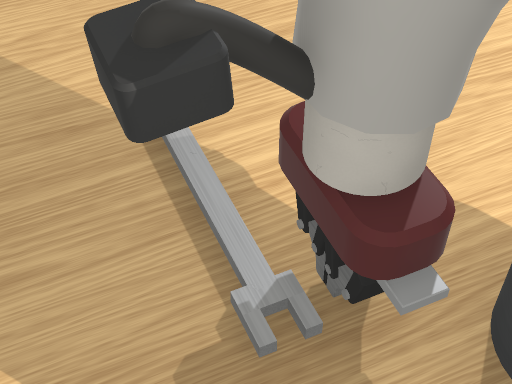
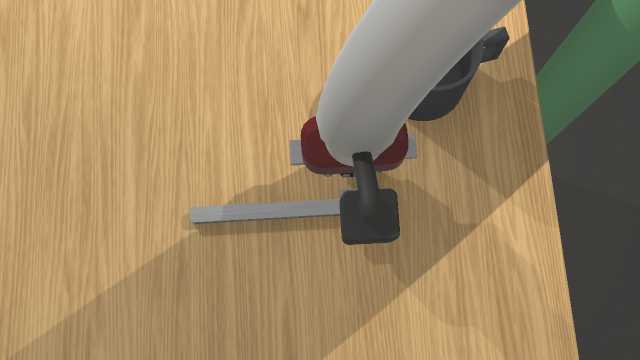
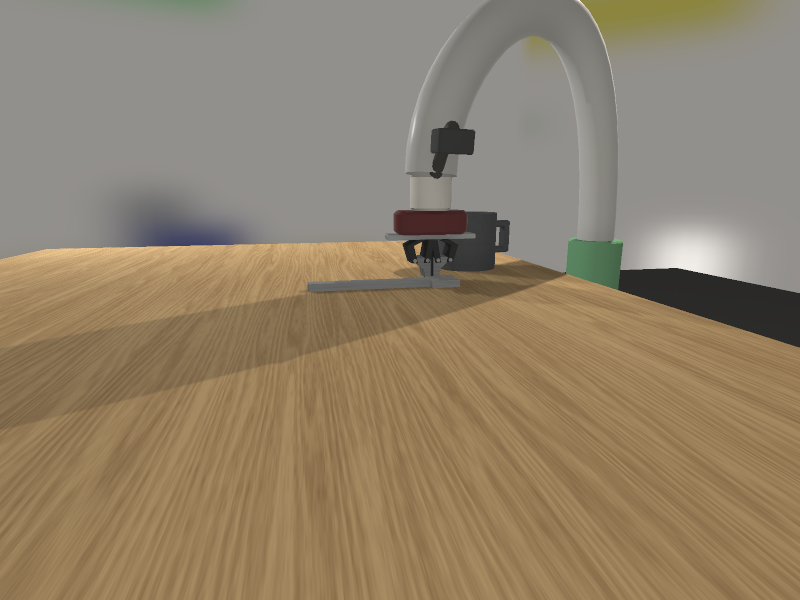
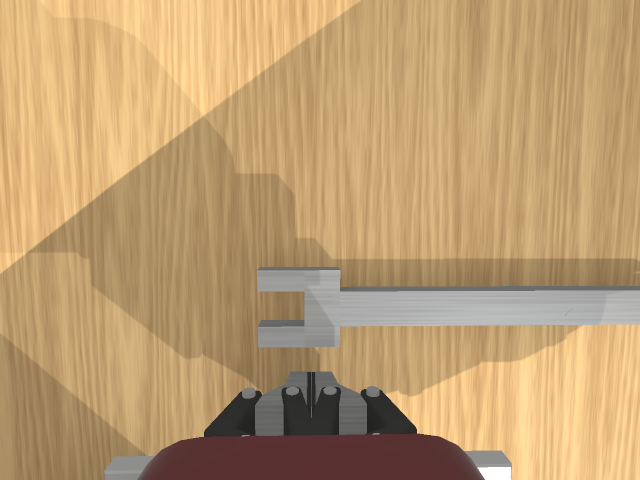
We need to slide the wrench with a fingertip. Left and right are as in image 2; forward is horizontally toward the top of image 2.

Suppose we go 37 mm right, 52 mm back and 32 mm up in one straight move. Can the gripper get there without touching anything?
Yes
